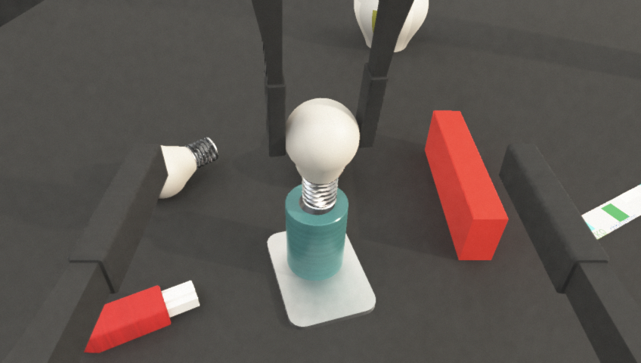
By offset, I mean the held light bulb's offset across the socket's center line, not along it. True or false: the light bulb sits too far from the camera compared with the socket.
False
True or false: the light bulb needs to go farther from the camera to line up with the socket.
True
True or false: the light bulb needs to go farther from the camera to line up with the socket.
True
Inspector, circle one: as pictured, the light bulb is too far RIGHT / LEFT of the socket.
Right
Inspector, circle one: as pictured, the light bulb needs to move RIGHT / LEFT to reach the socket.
Left
